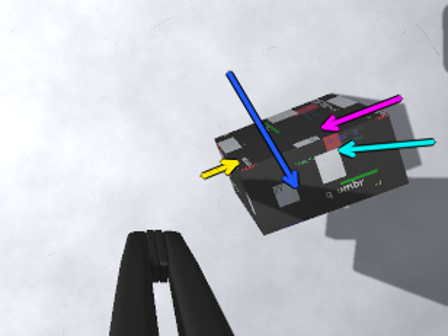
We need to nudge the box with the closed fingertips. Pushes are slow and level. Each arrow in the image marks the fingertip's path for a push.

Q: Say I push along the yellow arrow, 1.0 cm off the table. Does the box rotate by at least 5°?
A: No
